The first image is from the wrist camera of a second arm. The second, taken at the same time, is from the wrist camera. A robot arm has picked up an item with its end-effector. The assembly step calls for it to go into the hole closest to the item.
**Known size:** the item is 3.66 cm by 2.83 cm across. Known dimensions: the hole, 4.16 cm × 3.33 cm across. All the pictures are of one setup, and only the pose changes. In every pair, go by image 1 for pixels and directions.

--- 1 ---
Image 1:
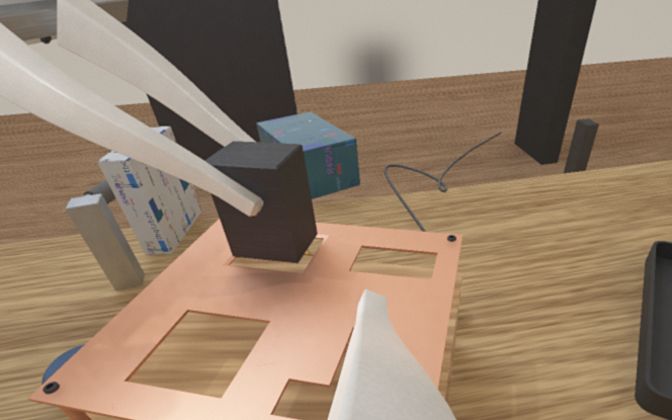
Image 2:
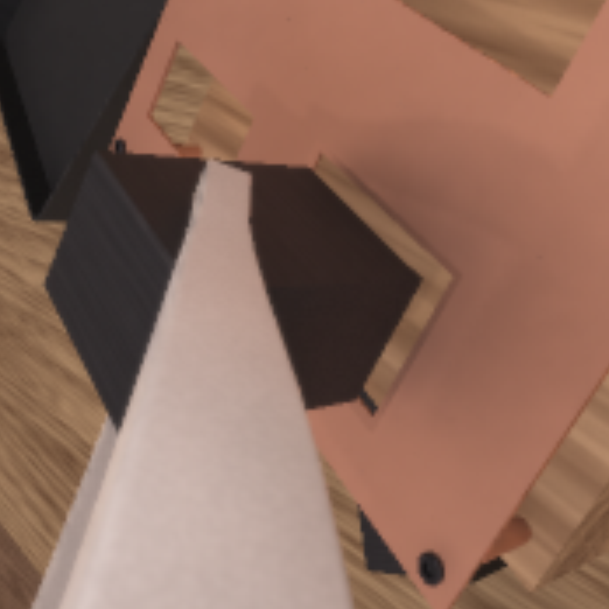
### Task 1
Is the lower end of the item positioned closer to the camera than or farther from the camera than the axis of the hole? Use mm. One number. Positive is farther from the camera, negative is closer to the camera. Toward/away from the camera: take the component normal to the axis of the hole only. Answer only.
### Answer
0
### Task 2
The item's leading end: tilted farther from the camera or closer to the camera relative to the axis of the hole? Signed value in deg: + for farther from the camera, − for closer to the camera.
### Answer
0.0
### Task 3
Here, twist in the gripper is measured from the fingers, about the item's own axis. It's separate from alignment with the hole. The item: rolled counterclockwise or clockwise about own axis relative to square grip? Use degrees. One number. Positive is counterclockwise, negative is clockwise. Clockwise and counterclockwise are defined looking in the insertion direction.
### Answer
0.0
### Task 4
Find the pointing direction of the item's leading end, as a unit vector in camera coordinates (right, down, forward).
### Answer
[0.03, 0.76, 0.65]

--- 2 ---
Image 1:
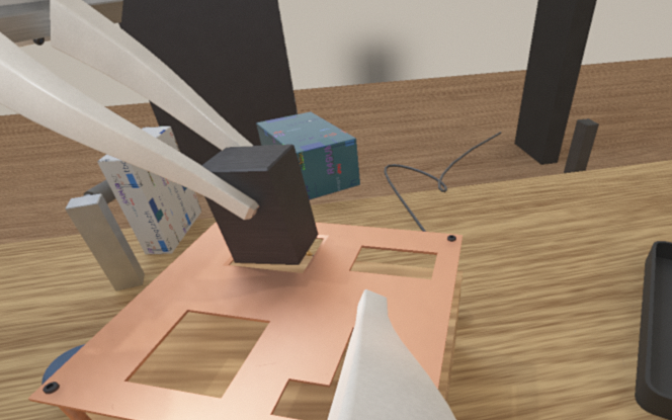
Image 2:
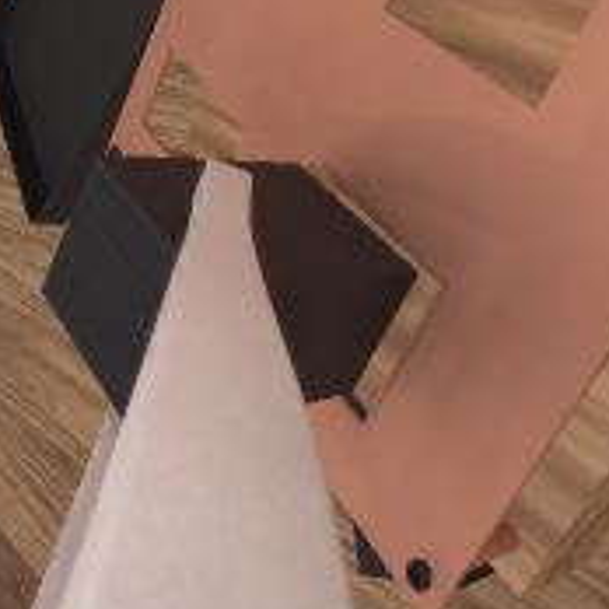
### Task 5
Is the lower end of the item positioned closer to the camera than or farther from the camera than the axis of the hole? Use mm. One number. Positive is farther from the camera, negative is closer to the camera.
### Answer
-3
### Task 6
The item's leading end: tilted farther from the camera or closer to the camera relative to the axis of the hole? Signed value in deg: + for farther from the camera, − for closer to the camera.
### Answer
-1.7
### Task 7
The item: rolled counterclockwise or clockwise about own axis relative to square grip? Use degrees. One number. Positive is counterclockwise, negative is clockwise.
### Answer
0.0
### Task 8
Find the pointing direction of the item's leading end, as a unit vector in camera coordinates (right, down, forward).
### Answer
[0.12, 0.75, 0.65]

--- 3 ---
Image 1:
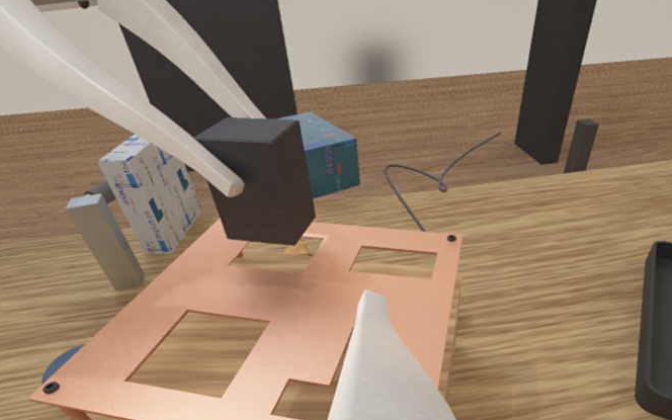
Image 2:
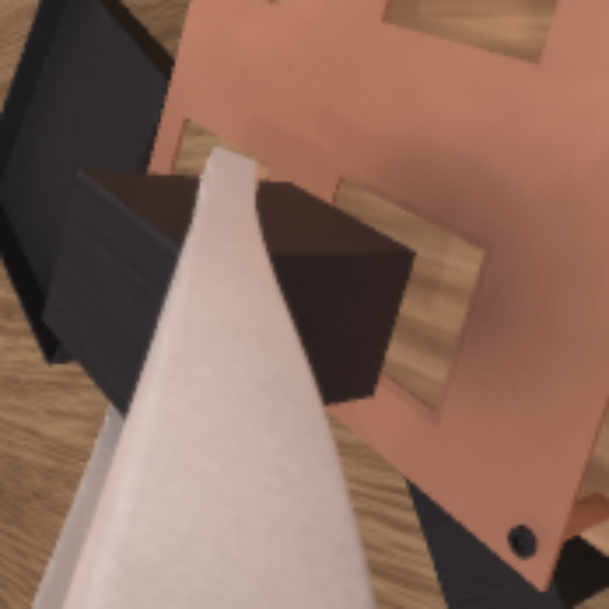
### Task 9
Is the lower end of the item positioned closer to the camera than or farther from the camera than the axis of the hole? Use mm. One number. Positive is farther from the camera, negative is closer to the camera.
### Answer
-1
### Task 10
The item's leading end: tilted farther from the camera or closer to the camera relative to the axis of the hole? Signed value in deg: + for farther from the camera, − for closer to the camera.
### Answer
+0.1
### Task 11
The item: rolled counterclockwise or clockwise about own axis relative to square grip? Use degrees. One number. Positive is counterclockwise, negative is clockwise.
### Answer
+13.8
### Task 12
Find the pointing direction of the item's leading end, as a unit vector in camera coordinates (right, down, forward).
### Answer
[0.03, 0.76, 0.65]

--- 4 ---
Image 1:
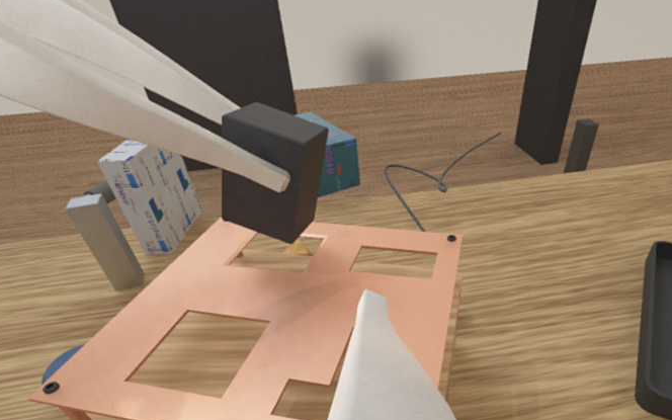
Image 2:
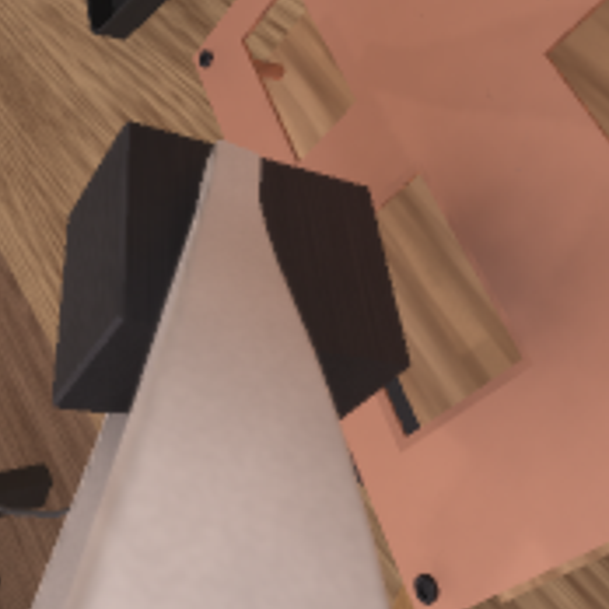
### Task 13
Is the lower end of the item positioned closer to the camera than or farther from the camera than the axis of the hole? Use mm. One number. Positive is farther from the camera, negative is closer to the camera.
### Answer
0
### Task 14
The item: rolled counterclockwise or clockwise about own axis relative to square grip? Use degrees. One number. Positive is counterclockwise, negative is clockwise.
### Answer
-21.5
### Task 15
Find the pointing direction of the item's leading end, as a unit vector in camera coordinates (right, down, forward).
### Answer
[-0.26, 0.74, 0.62]
